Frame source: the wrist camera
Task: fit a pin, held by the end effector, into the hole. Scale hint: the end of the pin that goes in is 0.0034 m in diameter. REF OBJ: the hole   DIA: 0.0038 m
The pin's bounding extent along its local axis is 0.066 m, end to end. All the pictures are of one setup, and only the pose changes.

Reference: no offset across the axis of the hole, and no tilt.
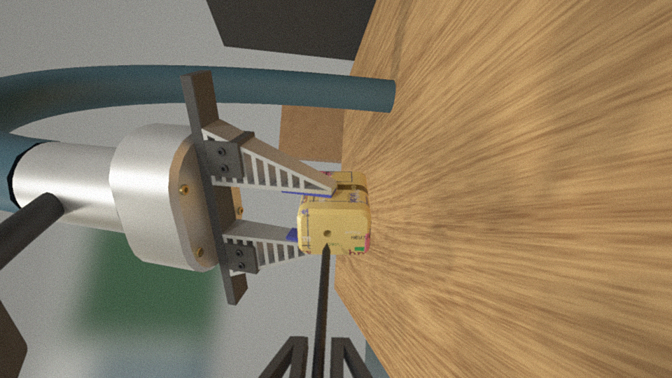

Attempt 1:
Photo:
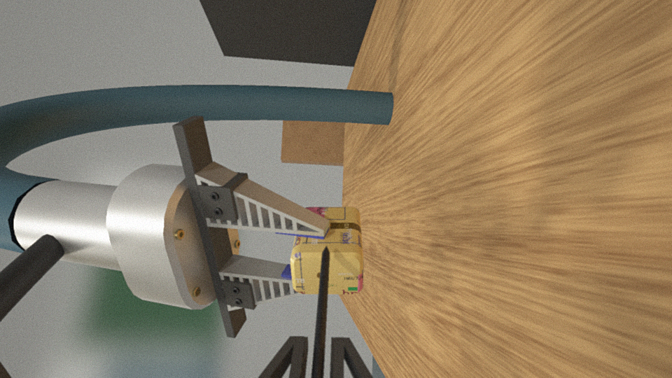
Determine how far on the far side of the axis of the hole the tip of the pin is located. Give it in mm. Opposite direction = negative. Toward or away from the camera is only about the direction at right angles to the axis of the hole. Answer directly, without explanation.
-16.0
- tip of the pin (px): (326, 246)

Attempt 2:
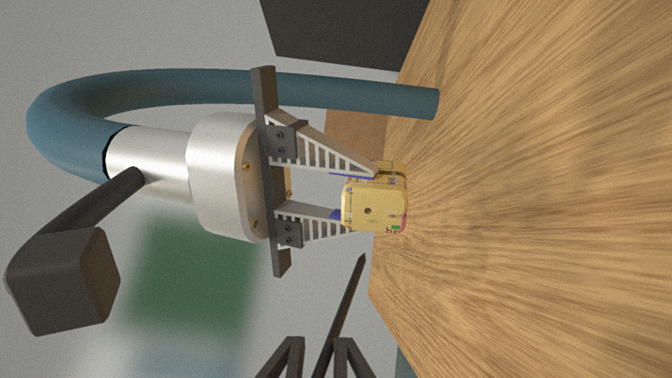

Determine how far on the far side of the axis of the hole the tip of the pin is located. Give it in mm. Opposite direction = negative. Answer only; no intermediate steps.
3.3
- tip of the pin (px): (364, 253)

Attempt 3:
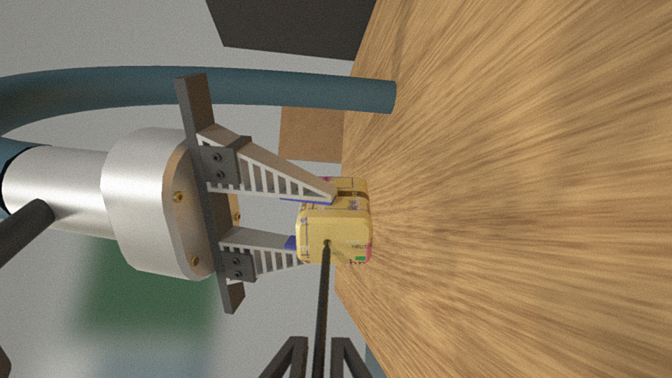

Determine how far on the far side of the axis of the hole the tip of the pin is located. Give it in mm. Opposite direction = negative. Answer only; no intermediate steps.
0.1
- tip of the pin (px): (327, 243)

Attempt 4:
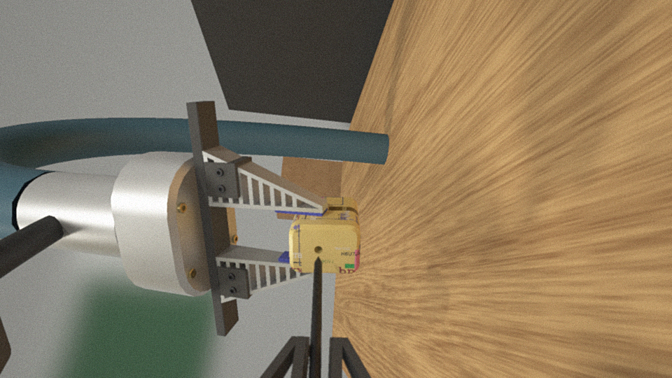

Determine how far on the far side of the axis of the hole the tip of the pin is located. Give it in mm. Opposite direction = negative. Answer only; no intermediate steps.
-0.9
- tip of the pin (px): (318, 256)

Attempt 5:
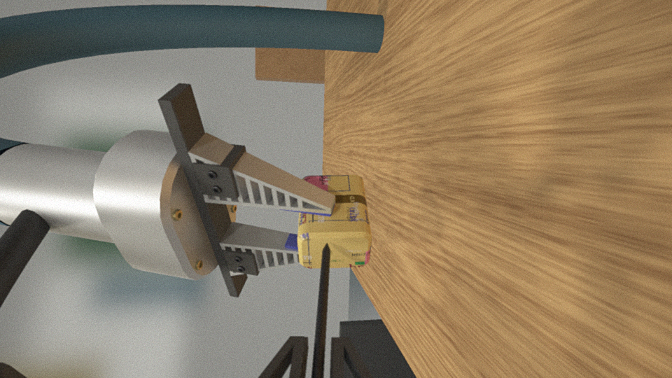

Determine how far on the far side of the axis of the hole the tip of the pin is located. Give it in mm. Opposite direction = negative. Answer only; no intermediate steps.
-8.5
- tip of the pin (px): (326, 243)

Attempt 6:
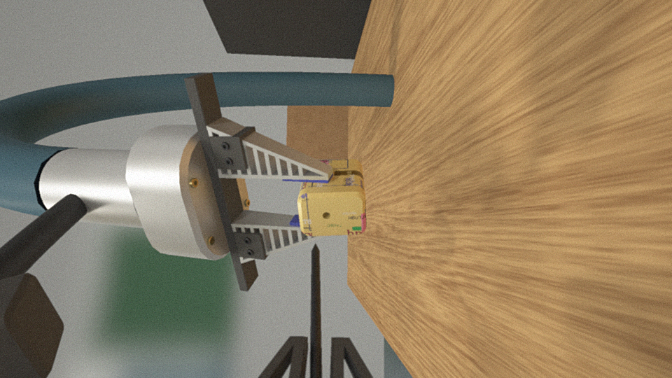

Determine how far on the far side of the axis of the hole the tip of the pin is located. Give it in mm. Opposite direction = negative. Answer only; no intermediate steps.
0.6
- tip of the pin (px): (315, 243)
